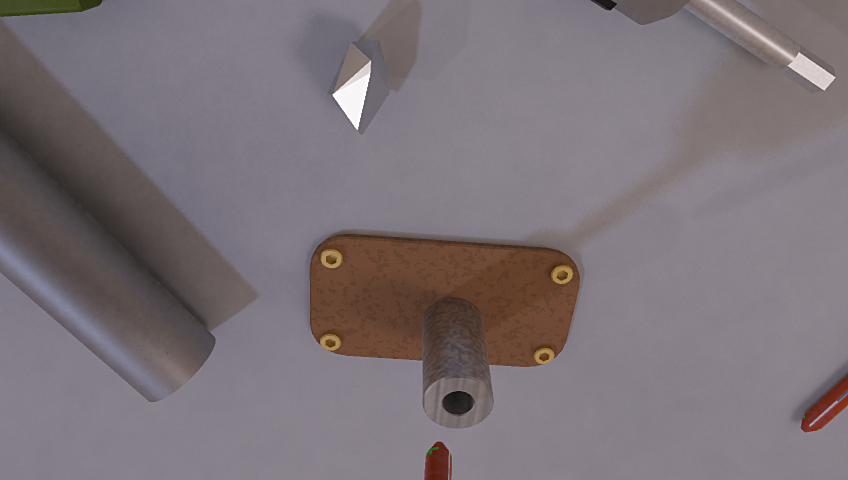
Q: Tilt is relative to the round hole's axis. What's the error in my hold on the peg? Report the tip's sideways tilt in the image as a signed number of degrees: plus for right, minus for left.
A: 3°
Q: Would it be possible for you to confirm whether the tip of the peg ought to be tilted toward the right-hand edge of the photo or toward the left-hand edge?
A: It ought to be tilted toward the left-hand edge.
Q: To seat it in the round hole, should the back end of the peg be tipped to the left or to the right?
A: right
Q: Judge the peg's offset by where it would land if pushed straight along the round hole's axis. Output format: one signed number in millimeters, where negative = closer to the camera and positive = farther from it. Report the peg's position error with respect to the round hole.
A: 3
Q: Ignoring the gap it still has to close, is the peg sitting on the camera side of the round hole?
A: No
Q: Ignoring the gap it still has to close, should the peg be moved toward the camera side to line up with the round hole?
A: Yes
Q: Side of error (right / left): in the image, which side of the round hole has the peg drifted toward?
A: Left
